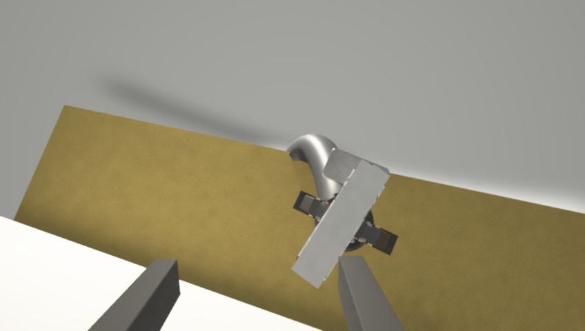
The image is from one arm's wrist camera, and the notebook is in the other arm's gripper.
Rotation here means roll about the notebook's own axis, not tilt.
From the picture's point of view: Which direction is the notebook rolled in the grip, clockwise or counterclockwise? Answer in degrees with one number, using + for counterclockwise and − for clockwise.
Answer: -8
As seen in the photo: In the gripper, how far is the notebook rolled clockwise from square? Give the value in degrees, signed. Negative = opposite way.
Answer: 8
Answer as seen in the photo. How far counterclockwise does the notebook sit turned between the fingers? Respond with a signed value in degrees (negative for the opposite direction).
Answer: -8
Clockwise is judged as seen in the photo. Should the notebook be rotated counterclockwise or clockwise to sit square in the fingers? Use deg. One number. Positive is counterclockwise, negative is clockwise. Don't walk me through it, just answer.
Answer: 8
